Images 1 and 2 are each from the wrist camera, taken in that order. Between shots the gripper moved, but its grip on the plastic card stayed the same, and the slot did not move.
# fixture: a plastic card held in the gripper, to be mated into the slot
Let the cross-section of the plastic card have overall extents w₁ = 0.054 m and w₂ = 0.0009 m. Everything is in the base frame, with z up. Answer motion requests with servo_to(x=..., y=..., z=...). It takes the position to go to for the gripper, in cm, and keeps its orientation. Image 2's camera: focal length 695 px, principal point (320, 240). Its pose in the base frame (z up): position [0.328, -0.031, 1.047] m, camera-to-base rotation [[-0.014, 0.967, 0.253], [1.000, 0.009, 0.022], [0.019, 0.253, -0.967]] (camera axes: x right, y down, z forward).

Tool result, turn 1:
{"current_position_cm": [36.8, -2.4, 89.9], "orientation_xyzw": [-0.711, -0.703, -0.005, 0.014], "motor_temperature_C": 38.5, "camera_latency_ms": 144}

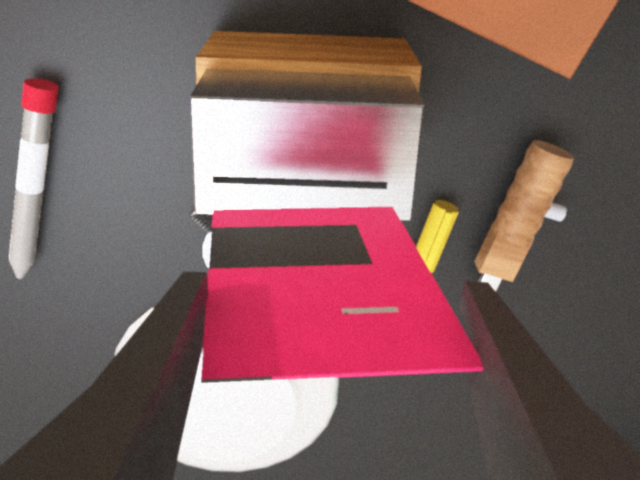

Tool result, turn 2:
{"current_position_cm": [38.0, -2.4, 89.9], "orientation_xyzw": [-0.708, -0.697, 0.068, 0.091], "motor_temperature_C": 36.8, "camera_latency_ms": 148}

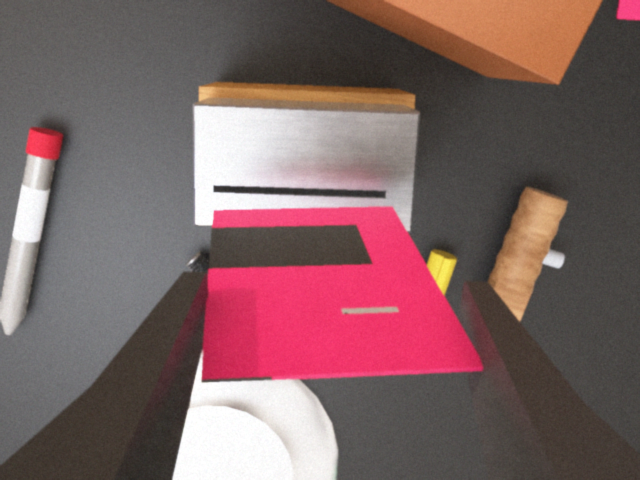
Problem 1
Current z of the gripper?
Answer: 89.9 cm
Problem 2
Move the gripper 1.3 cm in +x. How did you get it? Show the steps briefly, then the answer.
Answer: Now at [38.0, -2.4, 89.9]
Move by [1.3, 0.0, 0.0]
x: 38.0 + 1.3 = 39.3
y: -2.4 + 0.0 = -2.4
z: 89.9 + 0.0 = 89.9
Final answer: servo_to(x=39.3, y=-2.4, z=89.9)
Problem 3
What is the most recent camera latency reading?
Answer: 148 ms
